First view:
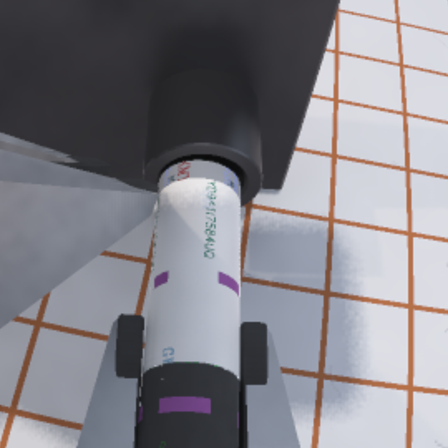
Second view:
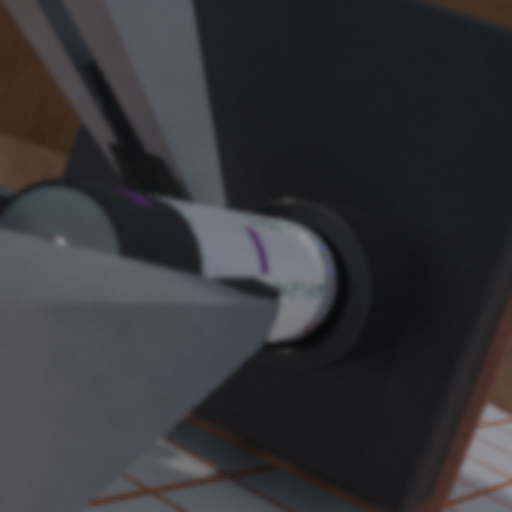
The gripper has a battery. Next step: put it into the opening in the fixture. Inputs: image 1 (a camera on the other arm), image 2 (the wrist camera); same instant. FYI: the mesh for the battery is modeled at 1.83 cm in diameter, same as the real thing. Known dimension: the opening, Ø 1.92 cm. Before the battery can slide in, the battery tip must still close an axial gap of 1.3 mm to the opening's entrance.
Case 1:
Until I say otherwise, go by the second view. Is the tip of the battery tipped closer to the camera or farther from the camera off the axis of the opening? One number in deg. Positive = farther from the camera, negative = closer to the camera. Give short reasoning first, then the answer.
If it were straight, the battery would be seen about 21° from end-on
It's seen about 22° from end-on
Its rear end leans 22 - 21 = 1° farther from the camera, so its tip points closer to the camera
Answer: -1

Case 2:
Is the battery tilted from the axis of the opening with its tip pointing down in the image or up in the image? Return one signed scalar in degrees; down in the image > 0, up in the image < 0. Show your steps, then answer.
Tip at (280, 280)
20 mm back along its center line: (227, 277)
If it were straight, that would be at (228, 282)
The difference has a component of 4.8 px up in the image
At about 7.2 px/mm, that's 4.8 / 7.2 = 0.7 mm
Its rear end leans asin(0.7 / 20) = 2° that way, so its tip points down in the image
Answer: 2

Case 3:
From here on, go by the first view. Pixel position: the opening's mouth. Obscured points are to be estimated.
(202, 182)

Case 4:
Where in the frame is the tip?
(199, 185)

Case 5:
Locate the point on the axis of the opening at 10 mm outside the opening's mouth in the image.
(201, 219)

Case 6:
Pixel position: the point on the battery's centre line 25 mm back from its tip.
(195, 281)

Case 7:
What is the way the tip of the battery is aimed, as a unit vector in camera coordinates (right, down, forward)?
[0.05, -0.76, 0.64]

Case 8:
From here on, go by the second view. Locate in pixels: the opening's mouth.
(286, 286)

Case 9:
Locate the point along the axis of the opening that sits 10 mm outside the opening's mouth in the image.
(262, 287)

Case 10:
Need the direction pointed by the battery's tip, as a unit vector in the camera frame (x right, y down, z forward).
[0.38, 0.06, 0.92]

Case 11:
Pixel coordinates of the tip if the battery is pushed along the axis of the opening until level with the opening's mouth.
(283, 280)

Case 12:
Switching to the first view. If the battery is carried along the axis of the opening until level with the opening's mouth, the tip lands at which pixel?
(199, 180)

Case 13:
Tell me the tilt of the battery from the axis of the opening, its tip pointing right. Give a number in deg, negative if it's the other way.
1
